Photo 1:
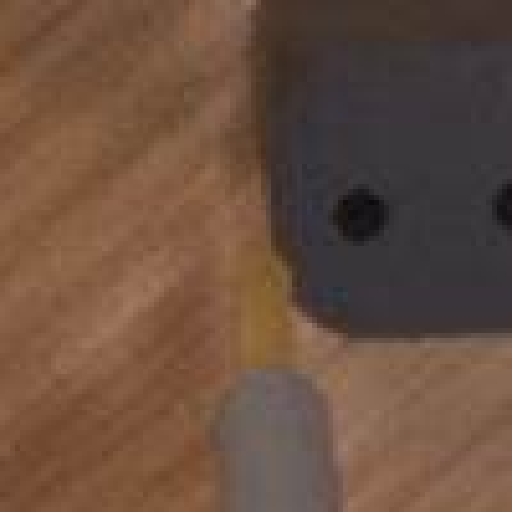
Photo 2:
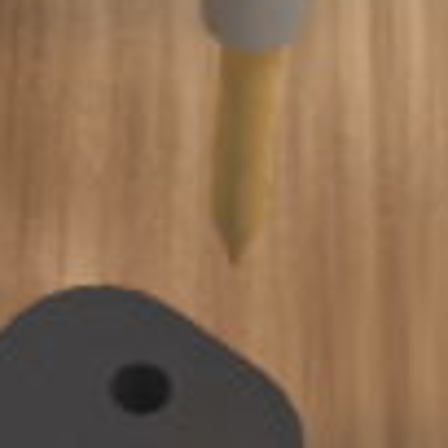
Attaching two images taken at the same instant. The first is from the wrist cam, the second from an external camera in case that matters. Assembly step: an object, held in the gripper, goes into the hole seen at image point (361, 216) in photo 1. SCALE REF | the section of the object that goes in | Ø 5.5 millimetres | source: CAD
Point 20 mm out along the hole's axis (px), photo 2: (150, 265)
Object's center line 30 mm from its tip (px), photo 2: (250, 54)
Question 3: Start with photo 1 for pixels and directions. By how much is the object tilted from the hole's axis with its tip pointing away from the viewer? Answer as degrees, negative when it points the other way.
-2
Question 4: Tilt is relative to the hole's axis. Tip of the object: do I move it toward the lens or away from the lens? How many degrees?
Away from the lens, 2°
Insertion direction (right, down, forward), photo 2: [-0.04, 0.65, 0.76]
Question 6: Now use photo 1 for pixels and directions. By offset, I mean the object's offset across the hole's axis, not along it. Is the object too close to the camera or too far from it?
Too close
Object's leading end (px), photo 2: (234, 262)
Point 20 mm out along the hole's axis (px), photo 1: (381, 291)
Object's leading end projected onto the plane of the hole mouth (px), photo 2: (228, 323)
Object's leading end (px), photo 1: (257, 243)
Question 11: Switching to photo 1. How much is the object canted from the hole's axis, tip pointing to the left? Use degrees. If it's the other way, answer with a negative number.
-1
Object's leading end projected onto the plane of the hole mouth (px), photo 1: (252, 208)
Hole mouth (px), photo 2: (140, 388)
